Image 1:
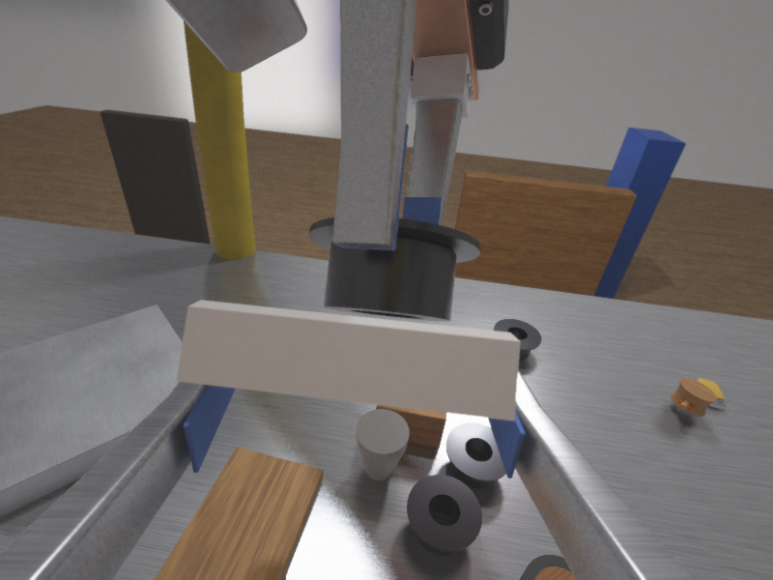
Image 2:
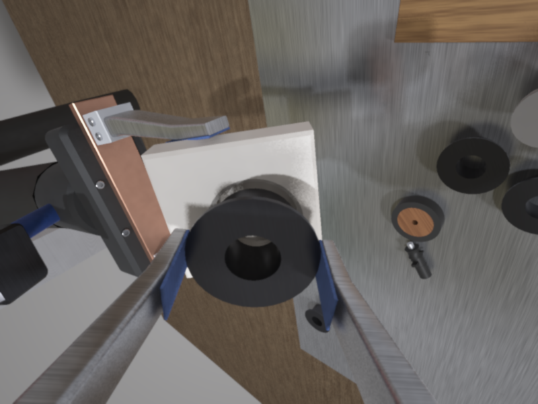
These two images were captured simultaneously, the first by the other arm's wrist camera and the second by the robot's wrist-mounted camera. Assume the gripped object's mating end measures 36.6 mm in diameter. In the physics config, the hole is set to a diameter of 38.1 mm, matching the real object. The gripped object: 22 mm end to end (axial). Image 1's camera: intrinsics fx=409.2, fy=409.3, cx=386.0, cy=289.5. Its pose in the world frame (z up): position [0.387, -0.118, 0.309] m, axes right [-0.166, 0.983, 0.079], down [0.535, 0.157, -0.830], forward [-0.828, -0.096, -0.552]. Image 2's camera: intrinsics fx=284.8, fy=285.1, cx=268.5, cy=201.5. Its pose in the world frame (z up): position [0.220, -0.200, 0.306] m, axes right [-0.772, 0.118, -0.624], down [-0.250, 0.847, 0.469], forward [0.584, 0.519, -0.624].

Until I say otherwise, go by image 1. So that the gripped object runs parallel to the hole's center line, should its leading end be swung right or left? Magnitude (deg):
0°
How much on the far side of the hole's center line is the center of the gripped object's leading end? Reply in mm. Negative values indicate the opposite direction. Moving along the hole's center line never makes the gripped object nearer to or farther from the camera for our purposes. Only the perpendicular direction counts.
0
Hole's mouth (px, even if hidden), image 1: (385, 323)
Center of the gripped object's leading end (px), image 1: (386, 314)
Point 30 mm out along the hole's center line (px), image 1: (395, 221)
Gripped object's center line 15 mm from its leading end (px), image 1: (392, 263)
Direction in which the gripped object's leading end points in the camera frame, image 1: [-0.11, 0.99, -0.10]
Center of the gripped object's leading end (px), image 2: (255, 226)
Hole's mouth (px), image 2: (255, 223)
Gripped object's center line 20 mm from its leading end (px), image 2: (253, 256)
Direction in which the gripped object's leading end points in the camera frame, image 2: [0.00, -0.47, 0.88]
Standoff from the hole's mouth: 3 mm
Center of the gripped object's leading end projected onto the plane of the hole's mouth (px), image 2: (255, 223)
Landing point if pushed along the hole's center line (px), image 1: (385, 323)
